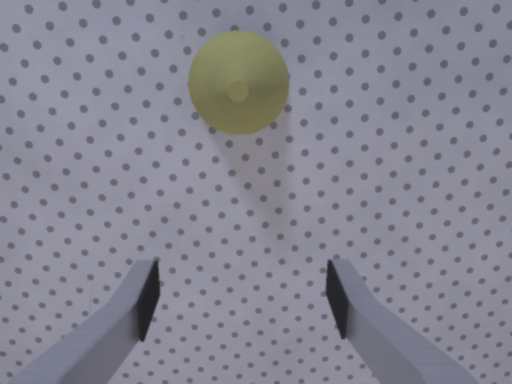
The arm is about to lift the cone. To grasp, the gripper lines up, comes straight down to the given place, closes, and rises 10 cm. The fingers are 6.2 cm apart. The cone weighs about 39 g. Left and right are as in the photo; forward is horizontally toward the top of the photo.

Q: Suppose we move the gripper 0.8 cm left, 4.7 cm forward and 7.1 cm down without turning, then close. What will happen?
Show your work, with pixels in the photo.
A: Open fingertips: (164, 121) and (288, 121)
Their height above the table: 2.9 cm
Way in: clear.
The fingers overlap it by 0.7 cm from their tips.
They only catch its edge, so the first finger pushes it aside.
Answer: A finger catches its edge, and pushes it aside.
